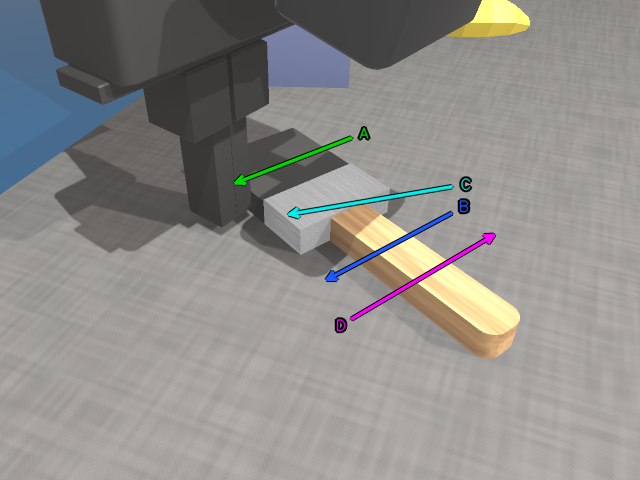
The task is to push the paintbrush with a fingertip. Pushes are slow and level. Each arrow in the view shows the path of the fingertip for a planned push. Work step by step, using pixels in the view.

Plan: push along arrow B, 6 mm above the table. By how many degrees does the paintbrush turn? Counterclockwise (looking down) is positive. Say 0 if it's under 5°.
Center of mass: [334, 212]
Path: [451, 213] to [327, 279]
Looking along the push, its line passes 31 mm left of the center of mass.
Pushing on the left turns it clockwise.
Answer: -37
